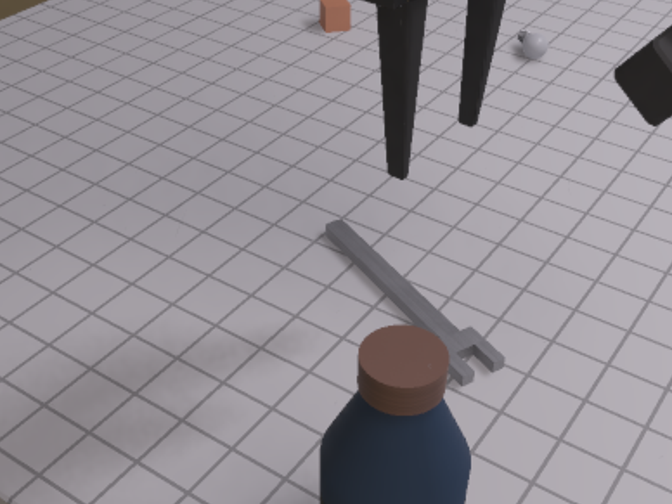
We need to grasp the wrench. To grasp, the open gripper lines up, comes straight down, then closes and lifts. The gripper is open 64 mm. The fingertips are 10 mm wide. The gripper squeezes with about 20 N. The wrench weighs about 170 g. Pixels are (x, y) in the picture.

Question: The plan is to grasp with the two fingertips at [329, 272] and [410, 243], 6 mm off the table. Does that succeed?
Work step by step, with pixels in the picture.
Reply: Way in: clear.
The fingers overlap it by 3 mm from their tips.
Width at the pads: 13 mm
Once gripped, the pads press on it head-on.
Weight: about 170 g
Center of mass: [407, 299], 47 mm horizontally from the middle of where it's gripped
The pads can hold that.
Answer: Yes
